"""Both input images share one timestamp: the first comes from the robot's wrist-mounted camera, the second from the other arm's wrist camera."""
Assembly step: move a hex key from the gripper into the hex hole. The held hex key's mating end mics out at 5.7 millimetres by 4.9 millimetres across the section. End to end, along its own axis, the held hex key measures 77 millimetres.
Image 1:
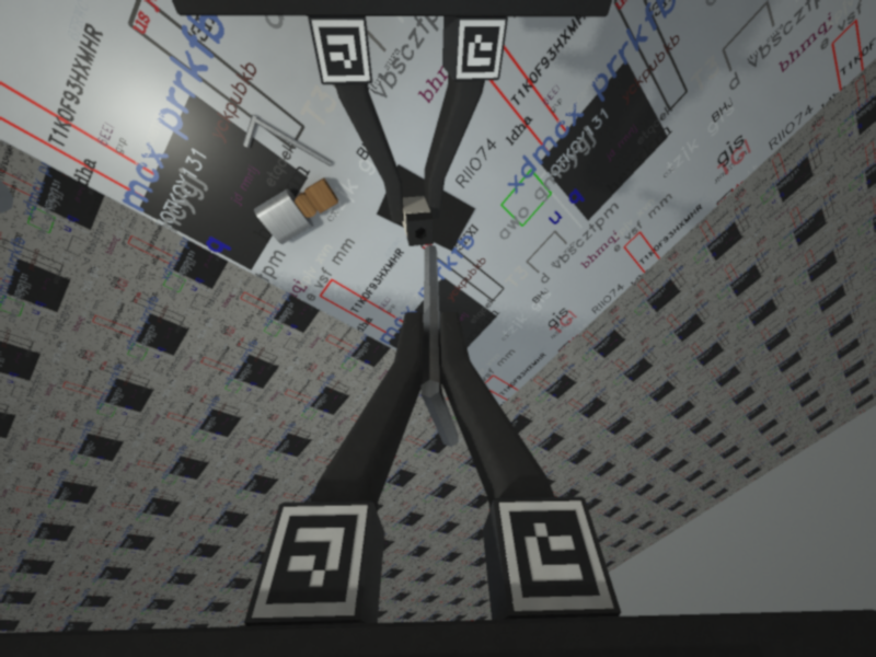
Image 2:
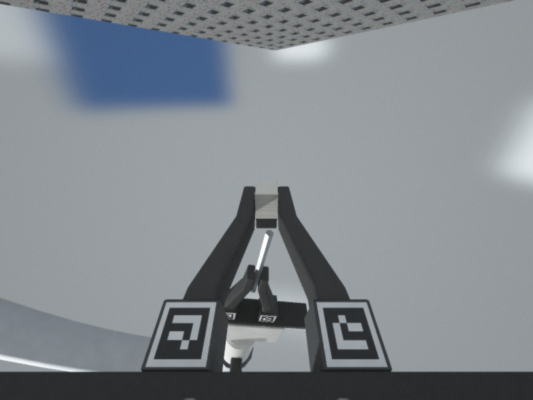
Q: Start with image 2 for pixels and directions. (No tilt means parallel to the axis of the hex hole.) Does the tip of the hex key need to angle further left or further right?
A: Further left
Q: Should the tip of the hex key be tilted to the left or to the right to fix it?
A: The tip should be tilted to the left.
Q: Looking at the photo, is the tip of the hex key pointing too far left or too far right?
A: It's pointing too far right.
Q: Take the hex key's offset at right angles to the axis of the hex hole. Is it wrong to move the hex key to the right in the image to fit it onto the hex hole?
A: Yes
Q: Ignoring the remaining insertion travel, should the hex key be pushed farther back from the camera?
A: No.
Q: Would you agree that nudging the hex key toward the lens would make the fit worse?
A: No
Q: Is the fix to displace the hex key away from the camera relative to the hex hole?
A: No
